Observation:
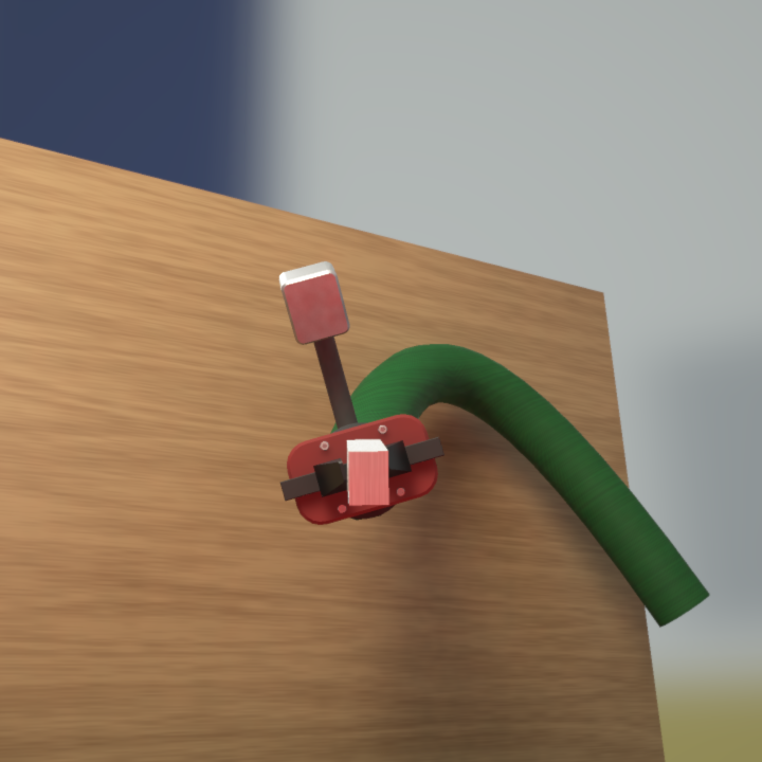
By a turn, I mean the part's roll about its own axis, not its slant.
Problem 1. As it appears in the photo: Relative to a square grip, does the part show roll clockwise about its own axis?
yes
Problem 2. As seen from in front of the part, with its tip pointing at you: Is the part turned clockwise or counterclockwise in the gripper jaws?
clockwise
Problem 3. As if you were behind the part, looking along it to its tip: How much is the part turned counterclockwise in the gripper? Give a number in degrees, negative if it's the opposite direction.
15
